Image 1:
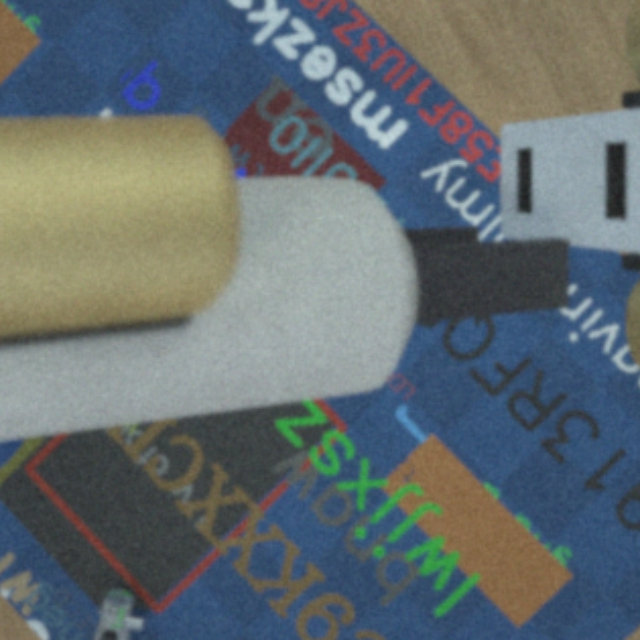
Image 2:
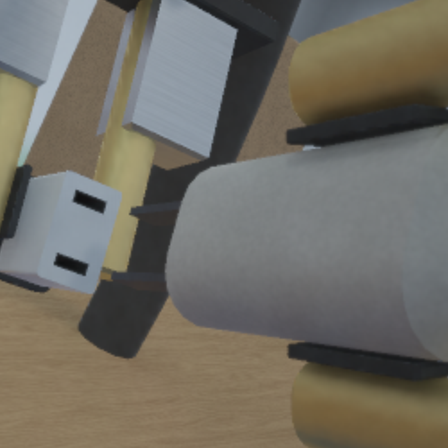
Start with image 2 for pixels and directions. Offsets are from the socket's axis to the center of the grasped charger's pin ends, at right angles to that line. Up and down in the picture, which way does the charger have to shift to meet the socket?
Up

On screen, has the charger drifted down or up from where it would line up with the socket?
Down

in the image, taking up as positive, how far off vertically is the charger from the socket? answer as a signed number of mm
-2.8 mm

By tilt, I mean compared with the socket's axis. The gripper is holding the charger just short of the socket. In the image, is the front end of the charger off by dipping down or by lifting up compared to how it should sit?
down

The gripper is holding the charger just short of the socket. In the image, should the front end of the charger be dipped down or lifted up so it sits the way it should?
up

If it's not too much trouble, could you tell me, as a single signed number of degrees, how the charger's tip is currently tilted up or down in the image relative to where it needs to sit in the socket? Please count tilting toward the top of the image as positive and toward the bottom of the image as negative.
-1.9°

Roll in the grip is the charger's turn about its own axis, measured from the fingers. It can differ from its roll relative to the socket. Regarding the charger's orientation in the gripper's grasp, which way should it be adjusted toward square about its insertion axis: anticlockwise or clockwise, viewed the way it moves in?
Anticlockwise

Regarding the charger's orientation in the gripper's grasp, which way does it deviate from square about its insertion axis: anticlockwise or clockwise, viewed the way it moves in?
Clockwise

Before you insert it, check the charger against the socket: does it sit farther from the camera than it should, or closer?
Farther

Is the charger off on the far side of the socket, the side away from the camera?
Yes
